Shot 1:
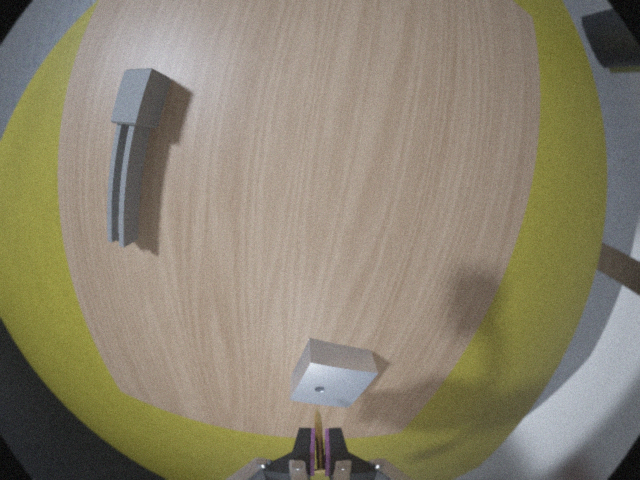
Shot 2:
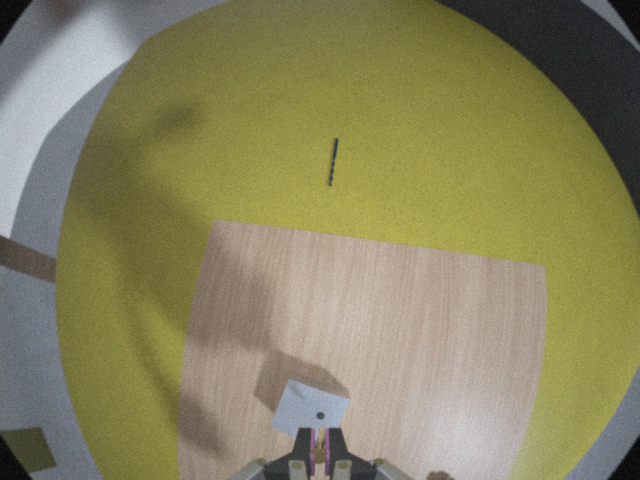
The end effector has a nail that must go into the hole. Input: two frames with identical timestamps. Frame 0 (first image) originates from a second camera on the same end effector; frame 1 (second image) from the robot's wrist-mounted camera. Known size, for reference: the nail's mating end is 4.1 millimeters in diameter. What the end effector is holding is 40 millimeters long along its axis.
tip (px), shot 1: (317, 407)
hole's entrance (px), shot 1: (319, 389)
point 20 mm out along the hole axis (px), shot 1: (322, 416)
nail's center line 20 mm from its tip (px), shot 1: (319, 438)
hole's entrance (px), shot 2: (320, 415)
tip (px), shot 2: (322, 425)
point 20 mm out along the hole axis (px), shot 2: (318, 428)
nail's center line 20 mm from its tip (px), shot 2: (320, 439)
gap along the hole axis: 14.3 mm
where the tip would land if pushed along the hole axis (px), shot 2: (323, 416)
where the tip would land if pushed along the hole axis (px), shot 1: (315, 389)

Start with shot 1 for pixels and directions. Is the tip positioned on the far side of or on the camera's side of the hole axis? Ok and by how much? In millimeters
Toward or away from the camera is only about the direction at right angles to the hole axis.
0.7 mm to the camera's side

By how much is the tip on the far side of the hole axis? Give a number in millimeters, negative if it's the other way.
-0.7

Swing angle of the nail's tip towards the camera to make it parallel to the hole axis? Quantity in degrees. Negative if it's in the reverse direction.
-4

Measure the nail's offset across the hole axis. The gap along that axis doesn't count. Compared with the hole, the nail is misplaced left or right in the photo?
Left

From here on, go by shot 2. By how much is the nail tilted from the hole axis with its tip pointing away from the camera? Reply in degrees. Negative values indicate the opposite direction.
4

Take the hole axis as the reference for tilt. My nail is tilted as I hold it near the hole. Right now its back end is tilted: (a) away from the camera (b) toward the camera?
b
